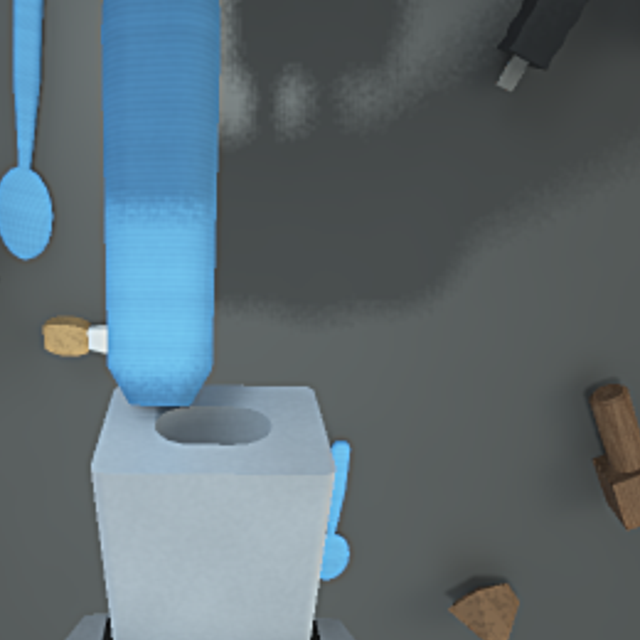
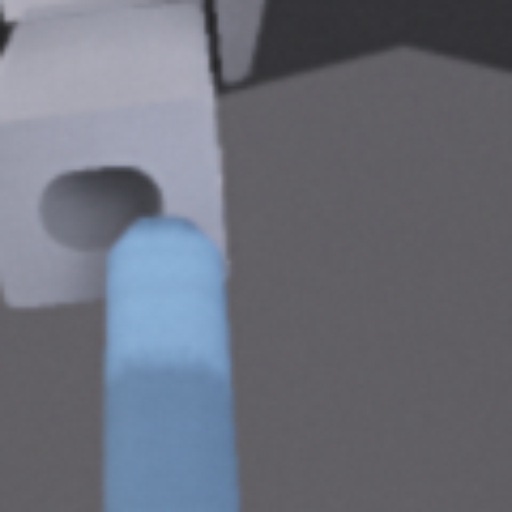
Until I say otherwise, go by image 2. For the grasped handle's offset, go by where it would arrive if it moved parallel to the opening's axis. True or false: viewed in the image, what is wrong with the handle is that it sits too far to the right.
True

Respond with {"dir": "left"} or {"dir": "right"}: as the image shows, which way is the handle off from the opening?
{"dir": "right"}

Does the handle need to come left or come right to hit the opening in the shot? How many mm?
Left, 6.5 mm

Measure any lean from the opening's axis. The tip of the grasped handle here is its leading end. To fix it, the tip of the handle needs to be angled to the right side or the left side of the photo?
It needs to be angled to the right side.

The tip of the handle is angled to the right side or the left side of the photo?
It is angled to the left side.

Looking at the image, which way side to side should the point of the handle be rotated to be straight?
Right

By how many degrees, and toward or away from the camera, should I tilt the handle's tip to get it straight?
21 degrees, away from the camera.

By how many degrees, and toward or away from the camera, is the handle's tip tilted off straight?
21 degrees, toward the camera.

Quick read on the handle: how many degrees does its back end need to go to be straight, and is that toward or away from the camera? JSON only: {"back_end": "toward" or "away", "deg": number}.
{"back_end": "toward", "deg": 21}

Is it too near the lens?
No

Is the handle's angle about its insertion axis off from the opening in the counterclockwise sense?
No.

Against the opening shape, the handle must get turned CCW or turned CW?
CCW
